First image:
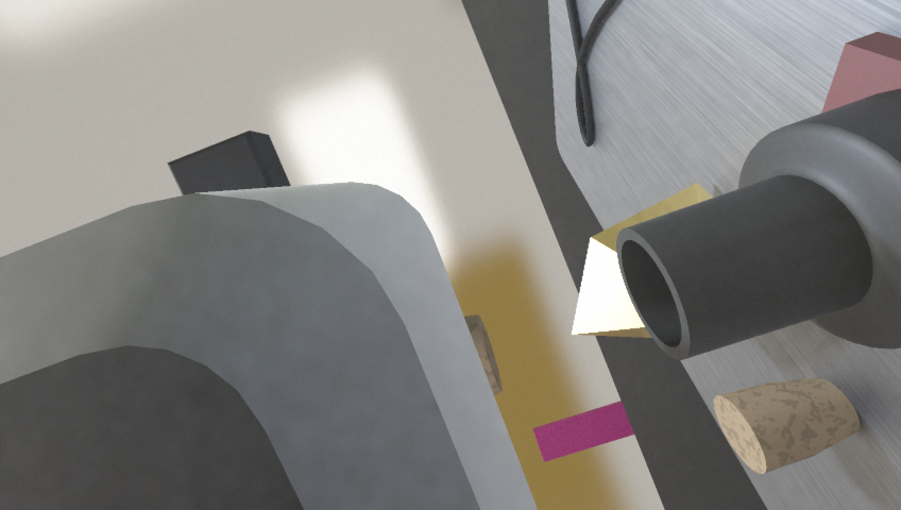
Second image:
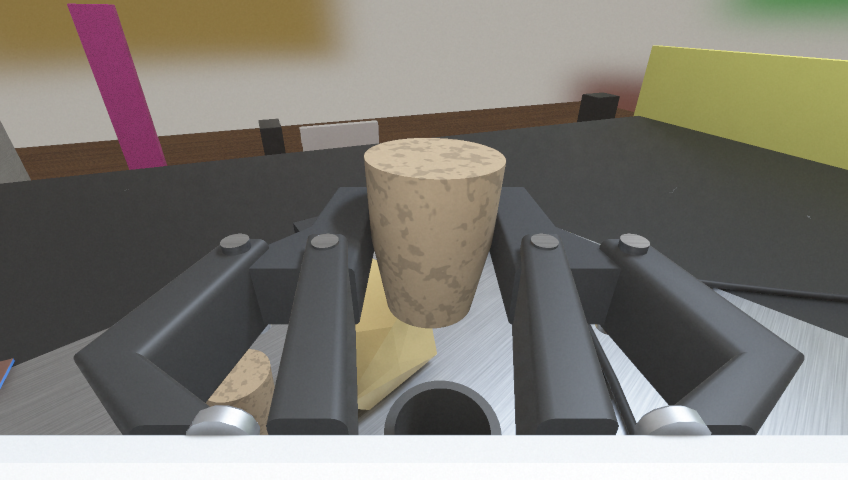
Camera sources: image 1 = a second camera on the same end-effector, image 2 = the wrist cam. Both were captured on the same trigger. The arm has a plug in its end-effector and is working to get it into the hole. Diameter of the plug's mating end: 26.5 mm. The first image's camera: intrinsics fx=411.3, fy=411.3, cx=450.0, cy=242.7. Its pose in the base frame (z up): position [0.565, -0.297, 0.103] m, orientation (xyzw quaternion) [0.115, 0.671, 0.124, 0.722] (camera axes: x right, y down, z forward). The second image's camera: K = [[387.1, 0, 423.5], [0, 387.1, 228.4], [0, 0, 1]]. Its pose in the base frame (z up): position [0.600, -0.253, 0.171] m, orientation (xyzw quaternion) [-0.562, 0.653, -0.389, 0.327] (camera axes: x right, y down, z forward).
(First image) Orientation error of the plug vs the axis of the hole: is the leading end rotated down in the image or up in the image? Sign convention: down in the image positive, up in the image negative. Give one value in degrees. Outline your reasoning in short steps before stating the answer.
Leading end at (490, 351)
10 mm back along its center line: (454, 362)
If it were straight, that would be at (454, 363)
The difference has a component of 1.1 px up in the image
At about 3.91 px/mm, that's 1.1 / 3.91 = 0.3 mm
Its rear end leans asin(0.3 / 10) = 2° that way, so its leading end points down in the image
So: 2
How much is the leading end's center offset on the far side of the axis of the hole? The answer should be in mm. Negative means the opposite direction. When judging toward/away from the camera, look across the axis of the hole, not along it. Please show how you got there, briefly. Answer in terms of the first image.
The first image: leading end at (490, 351), hole at (648, 292)
The second image: leading end at (429, 299), hole at (442, 428)
Let g be the gap along the axis, d the offset away from the first image's camera, and s the offset downward in the first image
s ≈ 1.6 mm
In the first image it looks 41.4 mm out along the axis: 0.95 g + 0.3 d = 41.4
In the second image it looks 27.4 mm out along the axis: 0.56 g + 0.72 d - 0.41 s = 27.4
Solving: g = 41.5 mm, d = 6.7 mm
So: 6.7
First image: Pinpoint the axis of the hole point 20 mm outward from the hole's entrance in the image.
(568, 319)
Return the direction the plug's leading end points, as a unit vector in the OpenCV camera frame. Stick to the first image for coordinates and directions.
[0.94, -0.31, -0.10]
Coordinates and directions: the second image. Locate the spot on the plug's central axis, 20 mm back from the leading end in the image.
(432, 226)
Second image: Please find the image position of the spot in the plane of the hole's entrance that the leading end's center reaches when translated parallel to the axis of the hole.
(426, 410)
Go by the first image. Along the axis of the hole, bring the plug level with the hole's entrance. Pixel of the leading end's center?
(642, 301)
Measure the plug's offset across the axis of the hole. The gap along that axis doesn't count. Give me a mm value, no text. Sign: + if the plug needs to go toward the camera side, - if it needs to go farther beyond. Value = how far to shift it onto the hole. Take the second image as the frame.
5.5
